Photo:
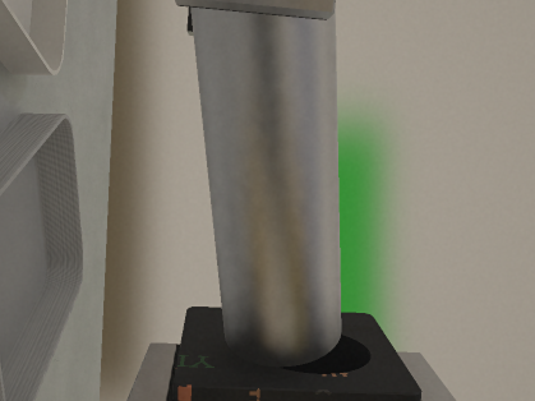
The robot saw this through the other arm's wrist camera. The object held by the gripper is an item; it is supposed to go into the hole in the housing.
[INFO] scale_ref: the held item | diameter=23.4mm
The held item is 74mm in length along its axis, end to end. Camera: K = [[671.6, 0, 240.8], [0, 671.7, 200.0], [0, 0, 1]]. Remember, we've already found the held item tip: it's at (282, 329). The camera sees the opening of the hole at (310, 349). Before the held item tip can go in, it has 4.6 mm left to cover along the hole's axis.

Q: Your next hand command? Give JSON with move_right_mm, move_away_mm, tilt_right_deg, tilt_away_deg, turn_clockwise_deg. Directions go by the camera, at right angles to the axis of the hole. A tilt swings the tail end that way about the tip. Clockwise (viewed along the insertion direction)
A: {"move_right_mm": 5.9, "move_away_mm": 2.6, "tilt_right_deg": 5, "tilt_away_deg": 16, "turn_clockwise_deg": 0}
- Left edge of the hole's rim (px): (251, 344)
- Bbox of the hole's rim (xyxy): [251, 328, 370, 373]
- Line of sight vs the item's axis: 54.9 degrees
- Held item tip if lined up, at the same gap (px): (312, 327)
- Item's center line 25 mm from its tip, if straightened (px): (289, 207)
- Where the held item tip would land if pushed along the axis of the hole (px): (281, 351)
